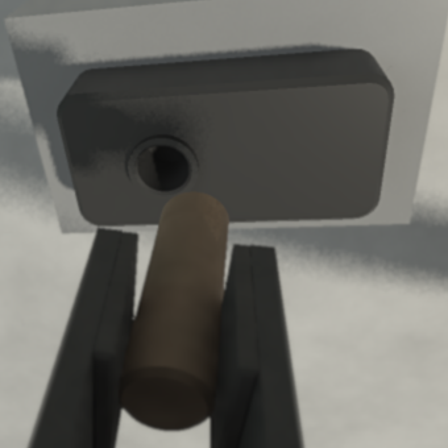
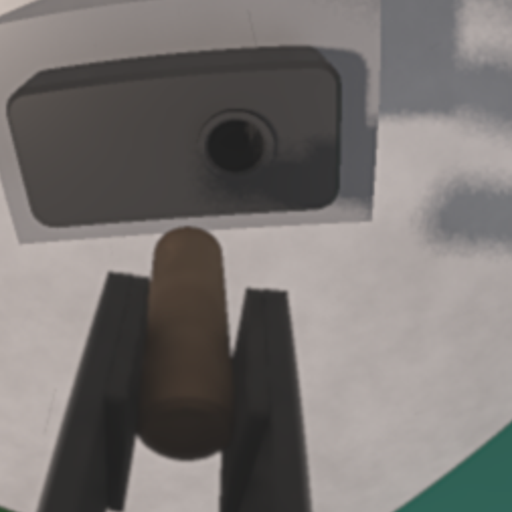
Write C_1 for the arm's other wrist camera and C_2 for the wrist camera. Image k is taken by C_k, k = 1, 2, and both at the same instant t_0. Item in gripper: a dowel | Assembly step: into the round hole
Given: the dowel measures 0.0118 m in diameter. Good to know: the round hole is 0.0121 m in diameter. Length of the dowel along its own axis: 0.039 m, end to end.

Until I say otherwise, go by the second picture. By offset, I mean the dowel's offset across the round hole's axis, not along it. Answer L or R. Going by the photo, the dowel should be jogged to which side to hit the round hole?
R
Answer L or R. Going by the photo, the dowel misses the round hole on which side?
L
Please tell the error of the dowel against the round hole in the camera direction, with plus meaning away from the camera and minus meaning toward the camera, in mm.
+7.3 mm
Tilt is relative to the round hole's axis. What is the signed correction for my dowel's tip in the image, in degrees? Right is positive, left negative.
2°
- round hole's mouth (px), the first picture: [162, 170]
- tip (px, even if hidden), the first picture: [195, 218]
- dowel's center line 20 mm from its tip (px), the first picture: [182, 295]
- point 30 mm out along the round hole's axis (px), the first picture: [145, 249]
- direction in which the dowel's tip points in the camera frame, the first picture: [0.14, -0.59, 0.80]
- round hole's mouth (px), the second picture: [235, 147]
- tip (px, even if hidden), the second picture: [187, 253]
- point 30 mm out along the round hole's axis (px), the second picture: [243, 215]
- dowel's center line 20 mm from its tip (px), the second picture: [187, 329]
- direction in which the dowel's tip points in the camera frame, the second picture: [0.02, -0.58, 0.82]
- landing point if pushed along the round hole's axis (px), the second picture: [192, 179]
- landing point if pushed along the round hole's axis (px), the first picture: [203, 141]
